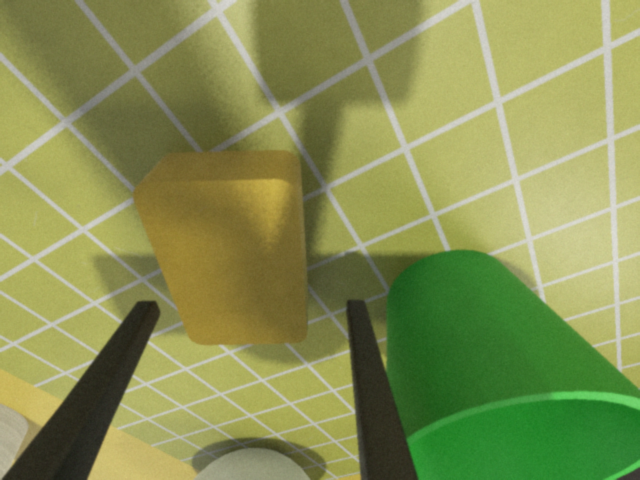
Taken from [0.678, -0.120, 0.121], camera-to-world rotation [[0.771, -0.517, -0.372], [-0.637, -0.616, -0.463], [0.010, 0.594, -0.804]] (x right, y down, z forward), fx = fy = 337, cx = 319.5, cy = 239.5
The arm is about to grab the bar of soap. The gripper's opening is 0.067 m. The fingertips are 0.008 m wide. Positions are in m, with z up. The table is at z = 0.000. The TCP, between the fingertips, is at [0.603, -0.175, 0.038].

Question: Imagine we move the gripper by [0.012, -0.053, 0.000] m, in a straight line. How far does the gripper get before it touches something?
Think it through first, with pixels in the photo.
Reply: Path of the gripper's tip: [252, 306] to [366, 360]
Height above the table: 0.038 m to 0.038 m
After 0.012 m, a finger hits the cup at [418, 431].
Answer: About 0.012 m

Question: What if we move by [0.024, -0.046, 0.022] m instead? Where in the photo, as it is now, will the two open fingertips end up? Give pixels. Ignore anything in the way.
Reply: [292, 393] and [487, 391]
